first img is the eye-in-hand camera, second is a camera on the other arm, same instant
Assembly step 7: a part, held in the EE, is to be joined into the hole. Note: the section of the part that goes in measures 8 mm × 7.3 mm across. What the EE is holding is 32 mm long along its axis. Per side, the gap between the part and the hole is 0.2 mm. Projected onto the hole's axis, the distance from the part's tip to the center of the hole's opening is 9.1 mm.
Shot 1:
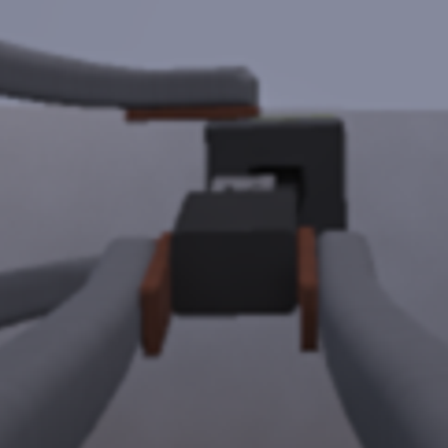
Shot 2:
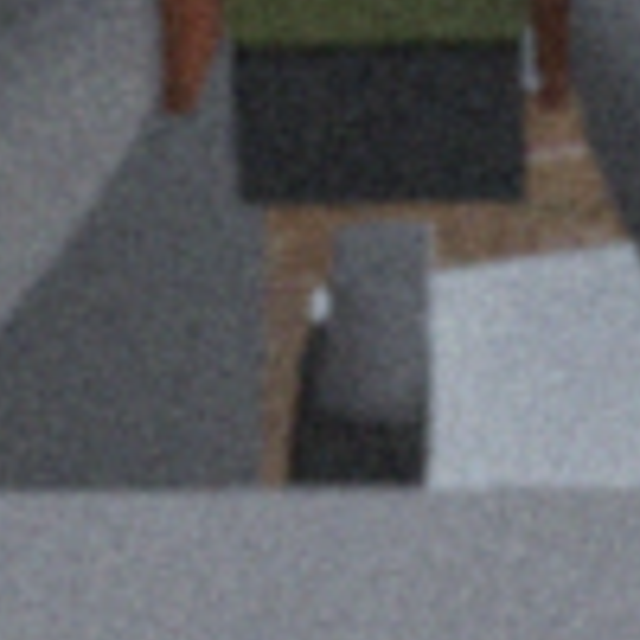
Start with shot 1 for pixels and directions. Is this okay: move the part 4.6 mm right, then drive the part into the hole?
Not yet. Swing the part's rear end 2° right and 7° up in the image, pivoting on its leading end. Then make that move, and push it straight in.
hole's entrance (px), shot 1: (276, 191)
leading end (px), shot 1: (244, 203)
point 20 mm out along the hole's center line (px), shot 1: (281, 210)
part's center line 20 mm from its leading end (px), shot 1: (238, 244)
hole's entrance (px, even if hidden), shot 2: (386, 113)
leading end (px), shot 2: (383, 254)
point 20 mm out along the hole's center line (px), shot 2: (392, 320)
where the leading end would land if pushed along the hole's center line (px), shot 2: (380, 156)
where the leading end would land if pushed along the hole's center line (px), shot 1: (244, 194)
